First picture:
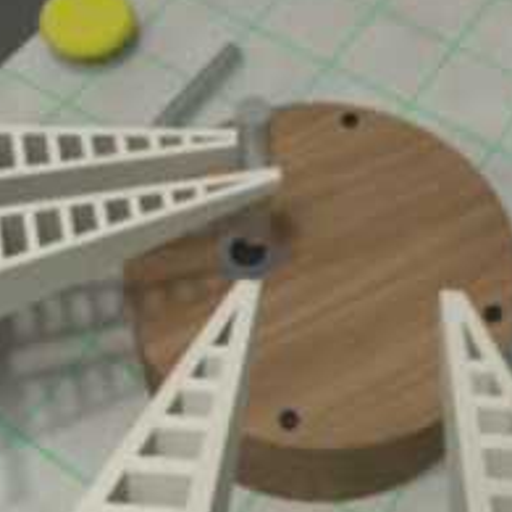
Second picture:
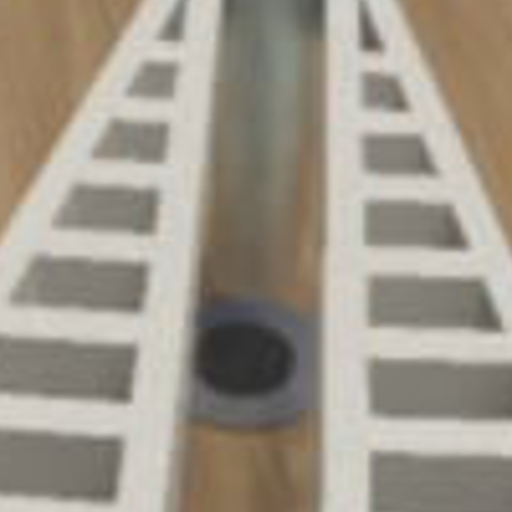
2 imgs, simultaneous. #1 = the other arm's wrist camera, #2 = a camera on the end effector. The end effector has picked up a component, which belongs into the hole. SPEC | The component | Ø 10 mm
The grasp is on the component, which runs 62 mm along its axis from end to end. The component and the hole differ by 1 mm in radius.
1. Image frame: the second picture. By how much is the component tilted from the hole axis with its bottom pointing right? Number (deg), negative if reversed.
-1
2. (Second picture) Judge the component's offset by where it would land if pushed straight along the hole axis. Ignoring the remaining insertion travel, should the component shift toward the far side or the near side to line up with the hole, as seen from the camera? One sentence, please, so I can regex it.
It should shift toward the near side.
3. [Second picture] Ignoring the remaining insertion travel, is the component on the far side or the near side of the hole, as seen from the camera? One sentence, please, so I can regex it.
It is on the far side.
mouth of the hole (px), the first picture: (247, 251)
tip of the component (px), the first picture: (255, 232)
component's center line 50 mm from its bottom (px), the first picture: (253, 137)
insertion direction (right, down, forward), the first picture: [-0.01, 0.54, 0.84]
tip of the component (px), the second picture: (254, 269)
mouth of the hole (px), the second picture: (242, 358)
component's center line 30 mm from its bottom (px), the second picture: (269, 51)
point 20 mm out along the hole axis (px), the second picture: (249, 229)
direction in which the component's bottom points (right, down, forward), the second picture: [-0.02, 0.87, 0.50]
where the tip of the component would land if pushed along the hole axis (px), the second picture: (250, 340)
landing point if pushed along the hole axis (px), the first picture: (256, 250)
